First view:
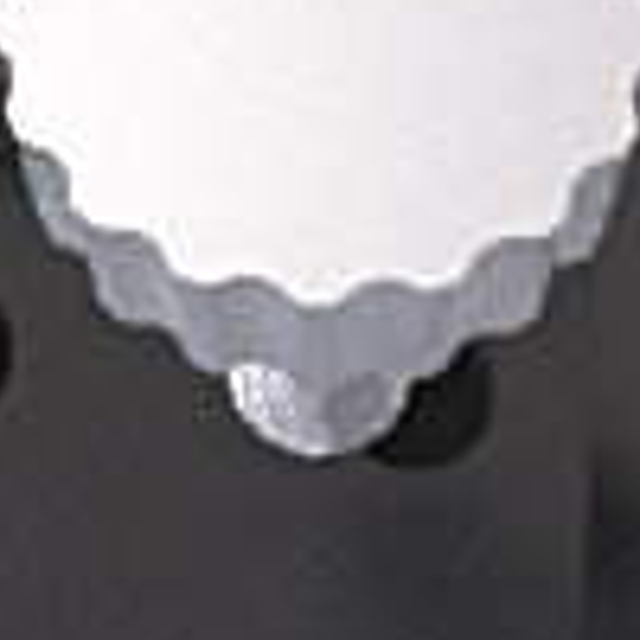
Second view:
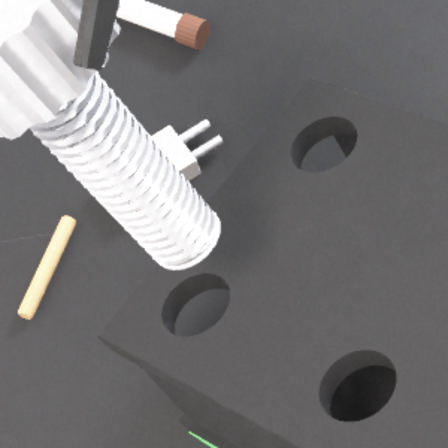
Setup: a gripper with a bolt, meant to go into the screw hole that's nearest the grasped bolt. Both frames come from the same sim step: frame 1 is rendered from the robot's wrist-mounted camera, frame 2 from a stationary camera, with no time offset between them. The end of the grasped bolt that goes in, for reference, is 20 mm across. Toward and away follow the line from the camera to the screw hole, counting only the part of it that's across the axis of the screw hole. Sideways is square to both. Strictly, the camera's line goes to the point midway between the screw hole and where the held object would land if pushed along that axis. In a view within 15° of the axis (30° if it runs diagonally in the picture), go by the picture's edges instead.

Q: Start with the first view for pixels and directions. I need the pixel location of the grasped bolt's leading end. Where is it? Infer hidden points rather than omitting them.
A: (321,372)

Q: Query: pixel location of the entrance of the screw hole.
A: (414,389)

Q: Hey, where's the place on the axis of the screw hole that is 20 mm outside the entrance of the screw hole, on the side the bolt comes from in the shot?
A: (420,346)

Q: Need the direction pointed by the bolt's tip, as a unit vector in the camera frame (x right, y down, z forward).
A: [0.01, 0.48, 0.88]

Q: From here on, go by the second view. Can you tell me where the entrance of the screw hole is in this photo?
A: (195,304)

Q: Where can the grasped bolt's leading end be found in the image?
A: (188,239)

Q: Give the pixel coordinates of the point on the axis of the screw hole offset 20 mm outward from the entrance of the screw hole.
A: (161,263)

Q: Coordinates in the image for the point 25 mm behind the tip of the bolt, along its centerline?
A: (136,182)

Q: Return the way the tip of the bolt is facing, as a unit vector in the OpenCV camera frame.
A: [0.34, 0.50, 0.80]

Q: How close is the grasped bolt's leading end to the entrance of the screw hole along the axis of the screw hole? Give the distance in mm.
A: 28.7 mm

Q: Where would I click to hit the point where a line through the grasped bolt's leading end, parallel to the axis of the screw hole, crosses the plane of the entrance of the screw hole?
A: (235,301)

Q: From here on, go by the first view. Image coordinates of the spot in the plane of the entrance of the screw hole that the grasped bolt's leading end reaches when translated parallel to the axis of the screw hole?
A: (323,430)

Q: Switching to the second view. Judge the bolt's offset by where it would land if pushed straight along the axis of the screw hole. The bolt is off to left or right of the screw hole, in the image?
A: Right

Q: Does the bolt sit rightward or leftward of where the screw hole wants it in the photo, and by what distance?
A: Rightward, 9.2 mm

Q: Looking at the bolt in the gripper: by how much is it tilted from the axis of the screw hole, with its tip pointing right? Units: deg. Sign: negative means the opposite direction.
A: 2.8

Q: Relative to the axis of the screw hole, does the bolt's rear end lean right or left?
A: left

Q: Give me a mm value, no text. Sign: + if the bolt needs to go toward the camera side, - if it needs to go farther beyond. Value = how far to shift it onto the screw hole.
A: -8.4

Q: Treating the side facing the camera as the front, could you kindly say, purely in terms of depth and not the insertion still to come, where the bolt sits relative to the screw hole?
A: In front of it

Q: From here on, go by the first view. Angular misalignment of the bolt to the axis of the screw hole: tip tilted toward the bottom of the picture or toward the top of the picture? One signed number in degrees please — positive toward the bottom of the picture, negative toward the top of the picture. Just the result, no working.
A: 2.8

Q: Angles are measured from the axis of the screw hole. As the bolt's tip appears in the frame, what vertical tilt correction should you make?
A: Tip tilted up
